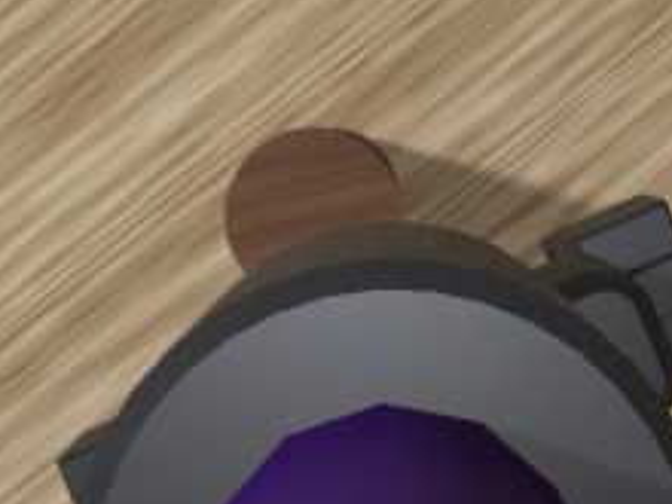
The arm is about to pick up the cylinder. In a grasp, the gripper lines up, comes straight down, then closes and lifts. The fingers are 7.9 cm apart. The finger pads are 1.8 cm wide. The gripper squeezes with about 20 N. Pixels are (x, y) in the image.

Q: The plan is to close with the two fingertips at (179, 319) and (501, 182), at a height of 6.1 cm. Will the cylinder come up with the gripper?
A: Yes
